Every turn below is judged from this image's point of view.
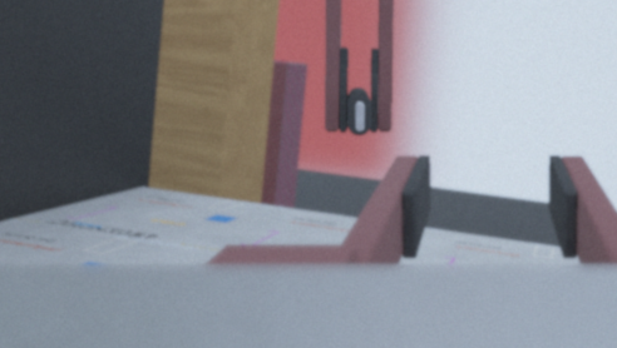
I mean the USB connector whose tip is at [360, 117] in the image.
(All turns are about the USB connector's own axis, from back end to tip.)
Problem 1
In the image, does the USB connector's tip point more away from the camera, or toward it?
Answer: Toward
